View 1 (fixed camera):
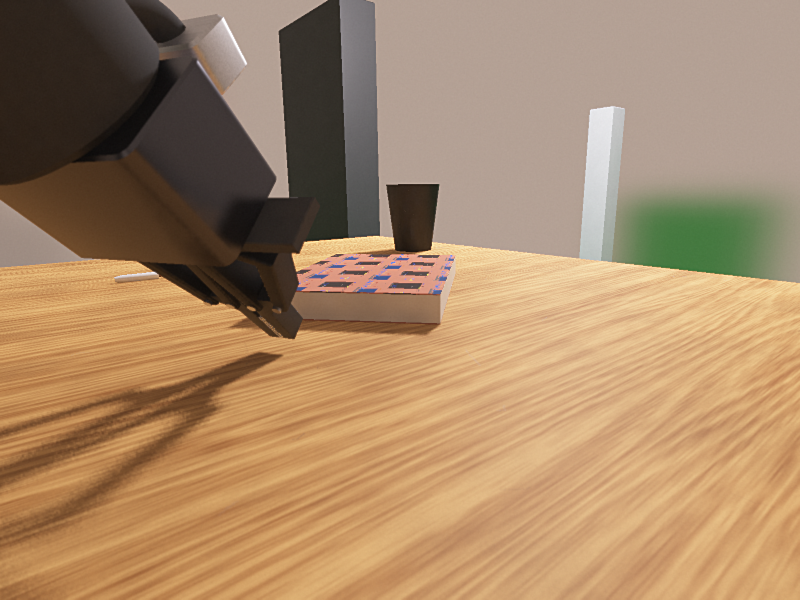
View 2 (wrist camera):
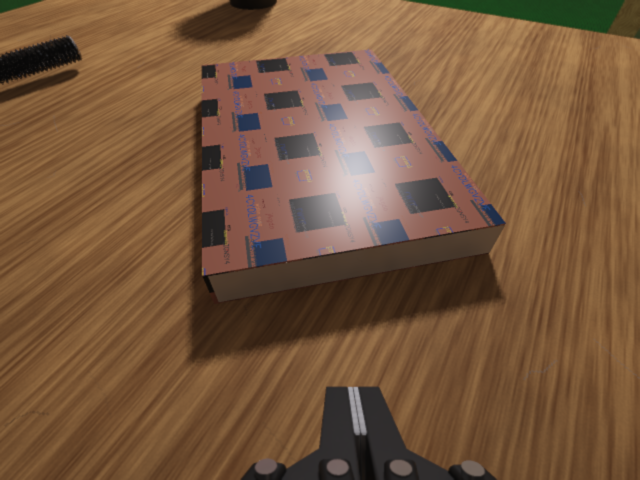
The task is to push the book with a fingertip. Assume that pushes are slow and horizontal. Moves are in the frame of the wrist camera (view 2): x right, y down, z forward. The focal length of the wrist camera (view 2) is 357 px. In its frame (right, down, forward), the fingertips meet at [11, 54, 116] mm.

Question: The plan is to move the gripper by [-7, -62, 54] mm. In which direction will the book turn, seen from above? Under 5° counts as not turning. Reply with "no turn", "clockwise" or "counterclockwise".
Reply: no turn

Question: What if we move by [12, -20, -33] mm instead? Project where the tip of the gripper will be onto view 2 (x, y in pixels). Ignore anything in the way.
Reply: [418, 390]

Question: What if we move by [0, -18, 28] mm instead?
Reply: [347, 330]
